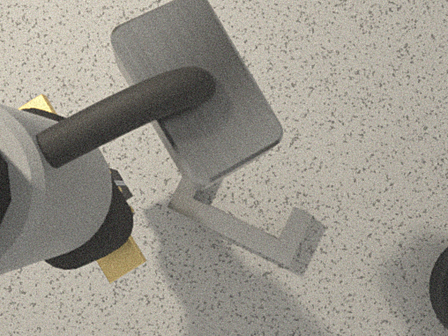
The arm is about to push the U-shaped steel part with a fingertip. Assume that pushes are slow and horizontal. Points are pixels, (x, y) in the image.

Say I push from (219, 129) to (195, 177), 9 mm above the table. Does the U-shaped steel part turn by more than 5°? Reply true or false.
true
